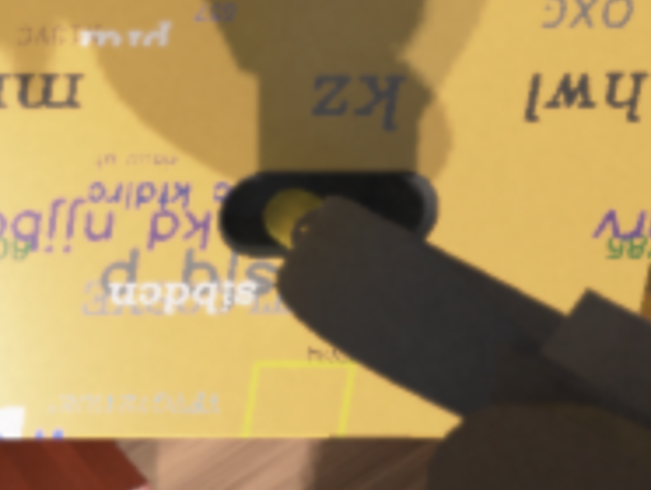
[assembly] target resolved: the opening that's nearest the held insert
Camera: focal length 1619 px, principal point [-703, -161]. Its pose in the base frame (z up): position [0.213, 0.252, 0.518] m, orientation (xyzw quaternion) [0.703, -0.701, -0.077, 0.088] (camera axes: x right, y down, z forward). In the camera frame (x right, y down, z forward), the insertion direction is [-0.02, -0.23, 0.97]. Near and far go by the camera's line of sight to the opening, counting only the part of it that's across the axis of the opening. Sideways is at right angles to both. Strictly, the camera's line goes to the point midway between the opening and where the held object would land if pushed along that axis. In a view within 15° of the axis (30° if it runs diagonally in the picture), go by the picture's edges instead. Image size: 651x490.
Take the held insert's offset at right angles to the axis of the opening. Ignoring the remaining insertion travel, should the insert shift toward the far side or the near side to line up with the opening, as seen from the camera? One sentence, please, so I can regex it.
It should shift toward the near side.

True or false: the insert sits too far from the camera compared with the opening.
True

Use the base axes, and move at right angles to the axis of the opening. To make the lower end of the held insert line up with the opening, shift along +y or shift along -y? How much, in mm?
0.9 mm +y

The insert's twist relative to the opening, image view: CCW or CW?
CW

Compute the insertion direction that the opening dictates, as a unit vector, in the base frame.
[0.00, 0.00, -1.00]

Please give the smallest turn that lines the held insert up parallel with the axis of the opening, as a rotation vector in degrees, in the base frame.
[2, -2, 0]

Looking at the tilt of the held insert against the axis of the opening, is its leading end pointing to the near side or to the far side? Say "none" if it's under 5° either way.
none

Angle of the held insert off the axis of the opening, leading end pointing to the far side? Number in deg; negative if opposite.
2

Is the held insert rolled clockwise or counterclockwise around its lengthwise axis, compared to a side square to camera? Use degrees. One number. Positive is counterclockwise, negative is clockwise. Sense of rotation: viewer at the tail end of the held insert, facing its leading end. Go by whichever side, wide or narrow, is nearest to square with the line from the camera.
8

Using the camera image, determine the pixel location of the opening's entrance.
[328, 214]

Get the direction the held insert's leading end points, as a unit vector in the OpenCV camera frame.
[0.01, -0.20, 0.98]

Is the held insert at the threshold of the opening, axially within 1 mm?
yes

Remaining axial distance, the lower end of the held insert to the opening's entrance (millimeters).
0.8 mm

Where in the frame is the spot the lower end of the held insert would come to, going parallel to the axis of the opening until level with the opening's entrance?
[335, 235]

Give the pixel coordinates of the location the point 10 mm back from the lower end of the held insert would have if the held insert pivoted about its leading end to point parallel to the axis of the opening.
[423, 299]
